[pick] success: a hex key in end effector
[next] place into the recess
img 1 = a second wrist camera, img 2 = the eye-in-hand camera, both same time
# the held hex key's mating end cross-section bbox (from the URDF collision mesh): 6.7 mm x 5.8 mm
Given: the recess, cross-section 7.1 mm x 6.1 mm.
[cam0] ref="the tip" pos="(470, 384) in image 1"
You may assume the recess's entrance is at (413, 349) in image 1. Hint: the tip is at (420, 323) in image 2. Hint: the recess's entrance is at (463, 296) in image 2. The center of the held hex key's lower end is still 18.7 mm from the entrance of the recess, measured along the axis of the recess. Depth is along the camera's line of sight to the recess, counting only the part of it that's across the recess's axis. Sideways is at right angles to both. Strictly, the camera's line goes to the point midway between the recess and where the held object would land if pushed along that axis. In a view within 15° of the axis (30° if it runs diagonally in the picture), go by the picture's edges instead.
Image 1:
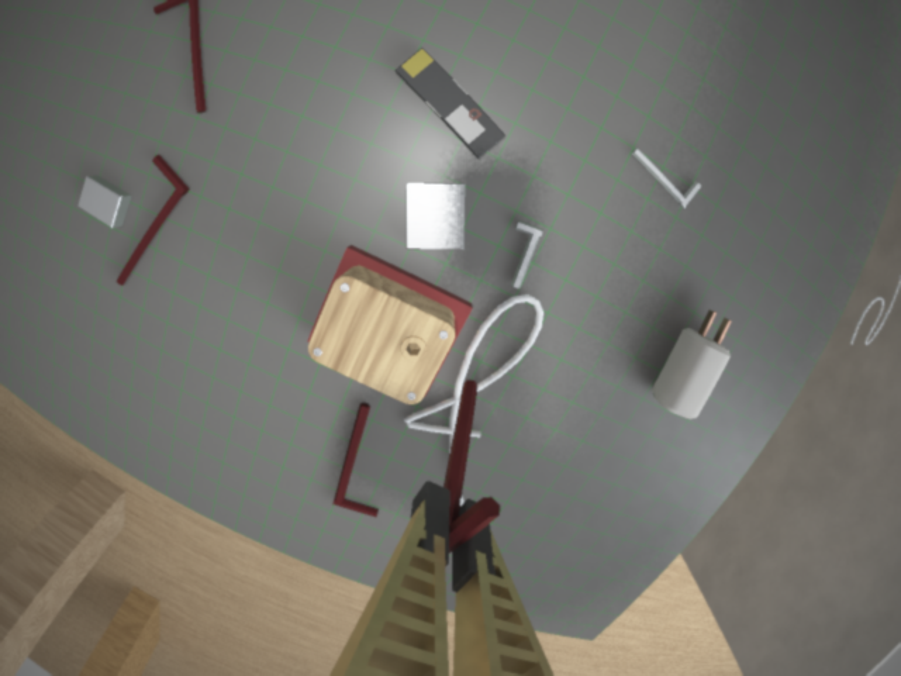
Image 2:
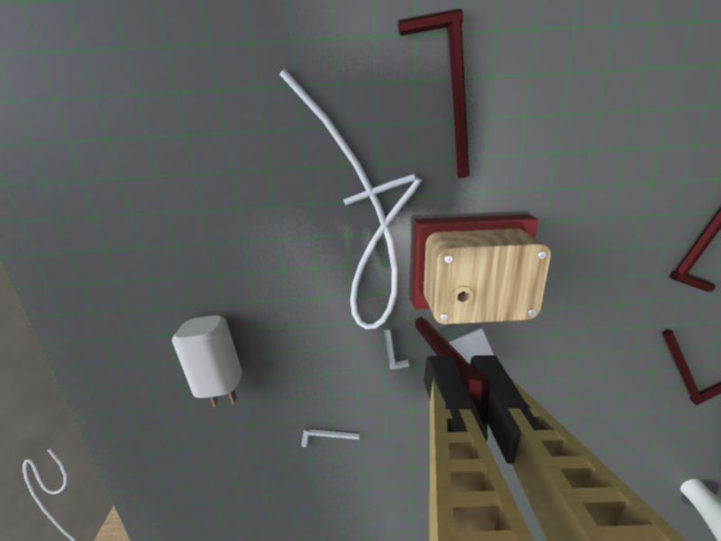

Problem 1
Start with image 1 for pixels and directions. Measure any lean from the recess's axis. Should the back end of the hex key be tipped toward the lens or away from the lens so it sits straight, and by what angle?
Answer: Toward the lens, 16°
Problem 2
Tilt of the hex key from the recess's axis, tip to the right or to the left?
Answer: Right
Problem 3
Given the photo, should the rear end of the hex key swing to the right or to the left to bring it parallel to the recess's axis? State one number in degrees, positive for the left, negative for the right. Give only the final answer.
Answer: -7
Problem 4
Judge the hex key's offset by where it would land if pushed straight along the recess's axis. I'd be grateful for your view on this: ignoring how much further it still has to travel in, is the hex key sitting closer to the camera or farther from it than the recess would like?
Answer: farther
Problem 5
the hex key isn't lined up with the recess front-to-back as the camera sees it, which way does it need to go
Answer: forward, toward the camera
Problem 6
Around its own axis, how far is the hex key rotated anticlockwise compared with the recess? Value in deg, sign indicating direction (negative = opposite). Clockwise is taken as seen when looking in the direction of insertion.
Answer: -3
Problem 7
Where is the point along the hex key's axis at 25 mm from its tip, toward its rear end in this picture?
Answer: (463, 426)
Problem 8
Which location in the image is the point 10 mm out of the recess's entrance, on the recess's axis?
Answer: (411, 357)
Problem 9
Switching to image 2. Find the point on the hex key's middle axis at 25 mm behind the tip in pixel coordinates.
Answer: (432, 337)
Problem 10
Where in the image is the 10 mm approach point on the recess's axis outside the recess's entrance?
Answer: (469, 305)
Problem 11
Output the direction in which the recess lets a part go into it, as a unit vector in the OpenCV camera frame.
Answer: [-0.05, -0.39, 0.92]
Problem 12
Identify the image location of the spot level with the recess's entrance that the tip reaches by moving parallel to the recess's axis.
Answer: (413, 304)
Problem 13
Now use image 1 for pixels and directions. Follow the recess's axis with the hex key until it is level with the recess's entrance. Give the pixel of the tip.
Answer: (468, 367)
